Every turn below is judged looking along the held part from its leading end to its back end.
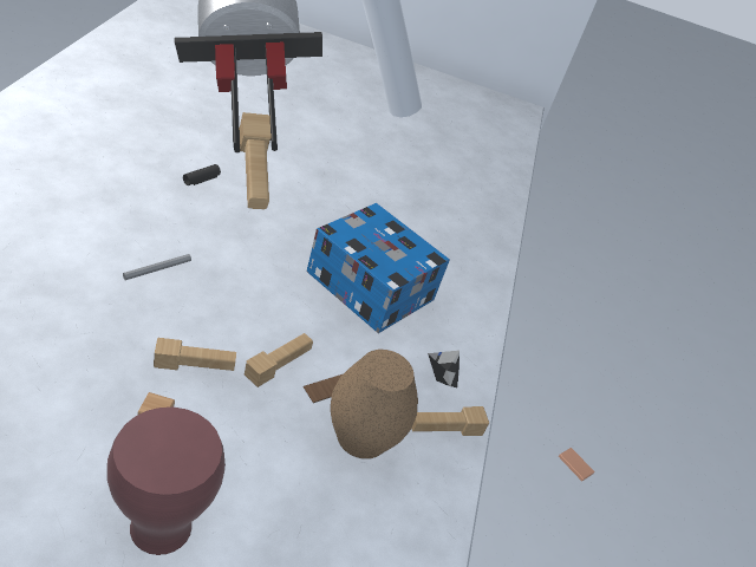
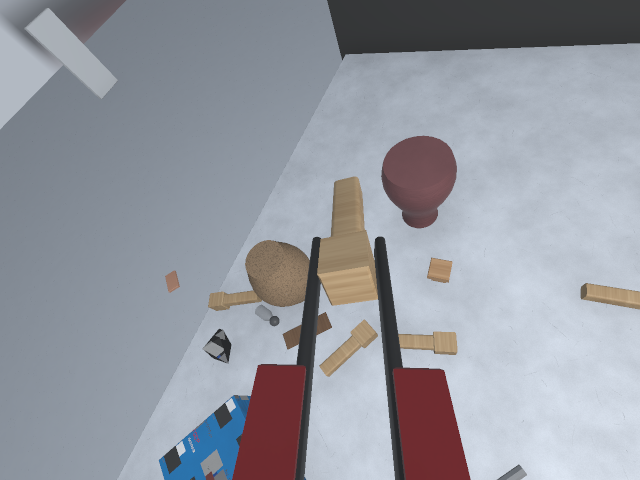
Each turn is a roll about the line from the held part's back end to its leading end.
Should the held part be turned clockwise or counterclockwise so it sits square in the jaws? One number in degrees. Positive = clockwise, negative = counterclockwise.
-14
